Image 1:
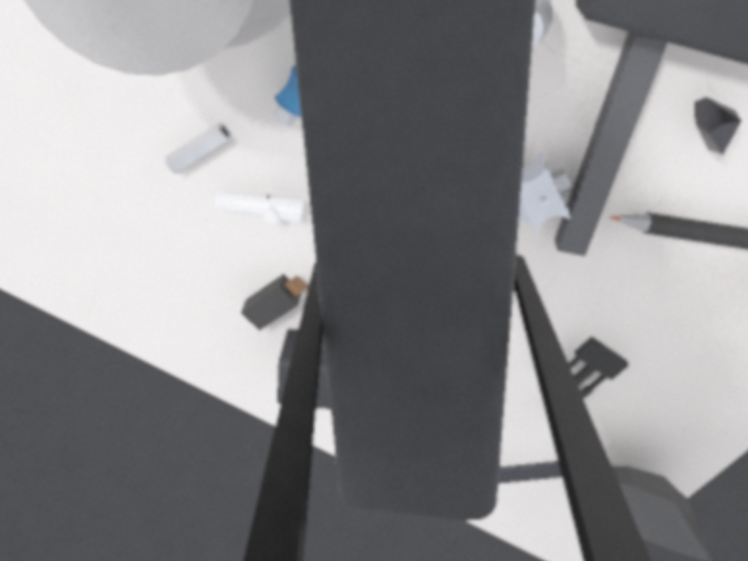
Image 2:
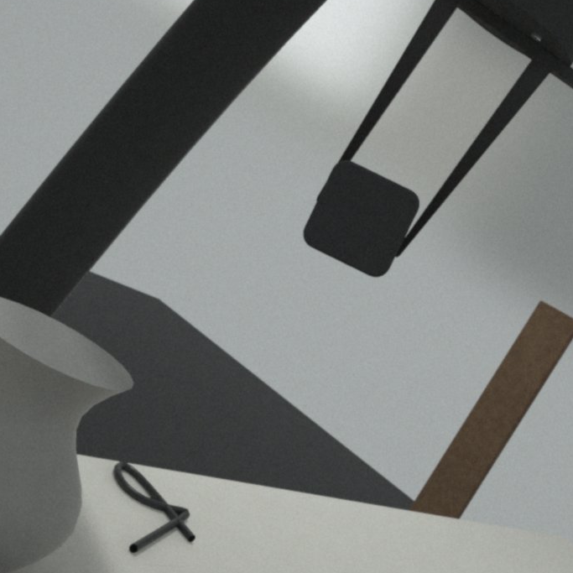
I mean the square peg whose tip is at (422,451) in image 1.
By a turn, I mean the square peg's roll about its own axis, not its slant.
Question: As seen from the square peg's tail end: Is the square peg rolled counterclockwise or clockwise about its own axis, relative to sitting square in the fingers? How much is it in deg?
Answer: Clockwise, 9°
